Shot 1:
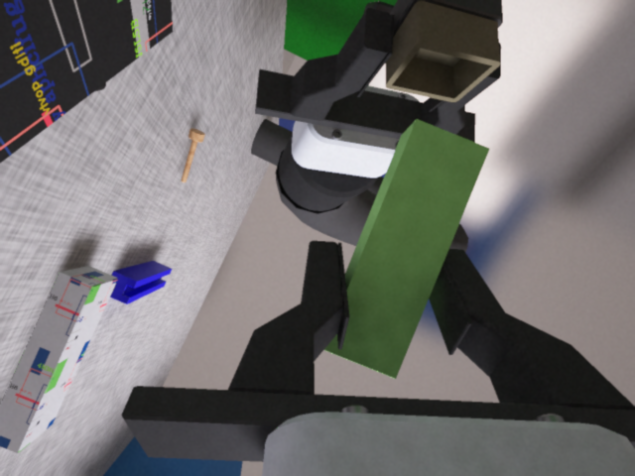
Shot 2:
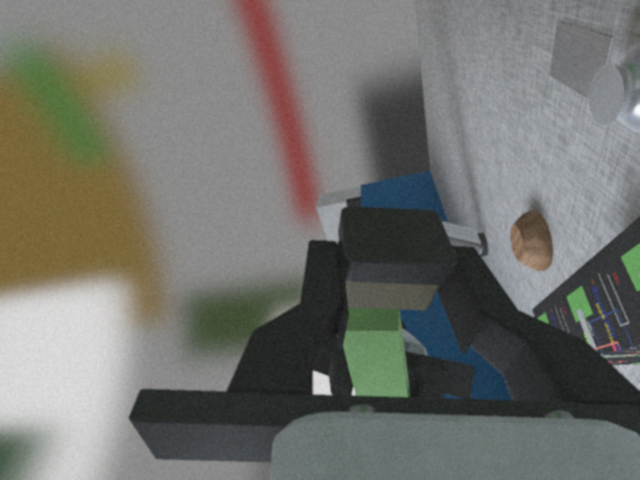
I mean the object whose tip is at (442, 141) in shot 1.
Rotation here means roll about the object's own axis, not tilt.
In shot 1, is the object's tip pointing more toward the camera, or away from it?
away
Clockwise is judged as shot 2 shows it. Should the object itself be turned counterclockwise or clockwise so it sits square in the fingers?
counterclockwise
